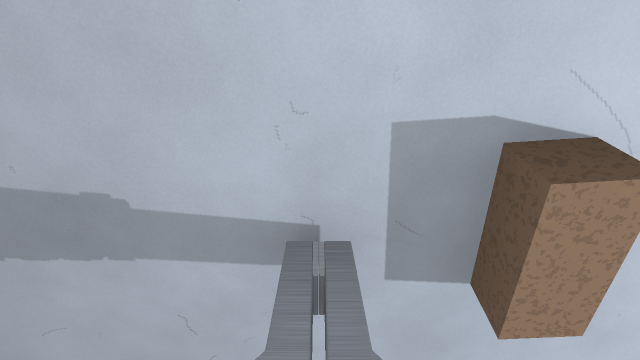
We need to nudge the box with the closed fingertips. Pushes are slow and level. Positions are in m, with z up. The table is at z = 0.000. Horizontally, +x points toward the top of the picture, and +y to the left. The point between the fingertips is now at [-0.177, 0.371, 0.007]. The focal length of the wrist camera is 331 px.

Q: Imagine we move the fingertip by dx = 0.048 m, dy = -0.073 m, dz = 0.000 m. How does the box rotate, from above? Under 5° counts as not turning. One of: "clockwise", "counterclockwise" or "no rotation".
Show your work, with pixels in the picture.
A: The push goes from [318, 261] to [562, 143].
In the picture, it goes mostly right.
The center of mass is at [544, 243]. Projected to the push's height, it's at [535, 233].
The push's line passes above the center of mass.
Pushing right, above the center of mass, turns it clockwise.
Answer: clockwise
